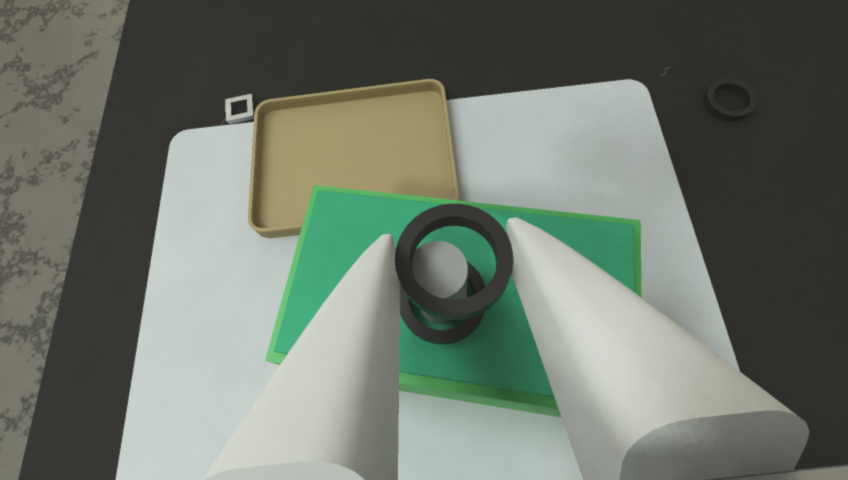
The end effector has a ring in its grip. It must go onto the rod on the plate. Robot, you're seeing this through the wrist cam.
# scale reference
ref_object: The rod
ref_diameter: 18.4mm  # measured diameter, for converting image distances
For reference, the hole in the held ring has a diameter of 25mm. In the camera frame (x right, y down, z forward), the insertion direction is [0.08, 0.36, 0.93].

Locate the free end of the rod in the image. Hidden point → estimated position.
x=437, y=269
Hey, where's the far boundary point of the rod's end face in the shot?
x=434, y=241
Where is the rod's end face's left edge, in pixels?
x=407, y=272
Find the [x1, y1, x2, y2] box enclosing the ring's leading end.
[398, 213, 510, 320]
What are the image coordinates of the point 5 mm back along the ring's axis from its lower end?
x=453, y=258
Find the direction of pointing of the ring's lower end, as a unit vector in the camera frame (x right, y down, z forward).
[0.08, 0.36, 0.93]
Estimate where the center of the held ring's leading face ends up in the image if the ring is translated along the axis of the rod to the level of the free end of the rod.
x=453, y=266
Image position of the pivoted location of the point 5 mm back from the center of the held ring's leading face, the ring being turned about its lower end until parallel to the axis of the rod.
x=453, y=258
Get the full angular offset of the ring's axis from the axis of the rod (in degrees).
0
